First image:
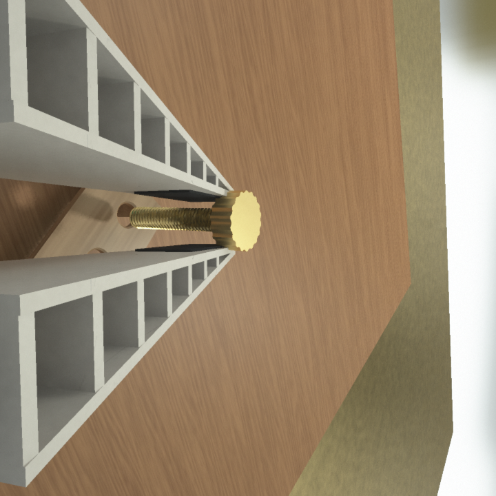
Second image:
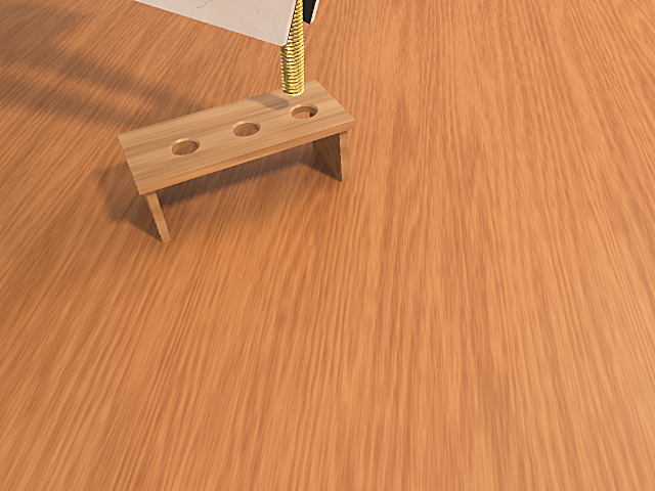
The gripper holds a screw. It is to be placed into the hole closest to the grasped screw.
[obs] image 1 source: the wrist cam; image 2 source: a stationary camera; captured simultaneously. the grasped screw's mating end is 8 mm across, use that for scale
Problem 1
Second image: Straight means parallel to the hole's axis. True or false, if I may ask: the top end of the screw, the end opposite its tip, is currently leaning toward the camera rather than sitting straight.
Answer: True
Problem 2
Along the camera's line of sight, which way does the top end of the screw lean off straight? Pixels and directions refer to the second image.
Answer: Toward the camera
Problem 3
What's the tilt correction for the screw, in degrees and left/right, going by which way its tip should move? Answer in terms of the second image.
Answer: 4° right
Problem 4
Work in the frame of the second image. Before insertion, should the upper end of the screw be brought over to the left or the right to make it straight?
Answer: left
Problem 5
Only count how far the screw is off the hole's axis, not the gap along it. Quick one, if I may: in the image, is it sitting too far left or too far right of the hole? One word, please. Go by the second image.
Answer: left
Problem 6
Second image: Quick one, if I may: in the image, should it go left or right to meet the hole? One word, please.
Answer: right
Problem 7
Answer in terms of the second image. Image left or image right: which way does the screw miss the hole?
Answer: Image left
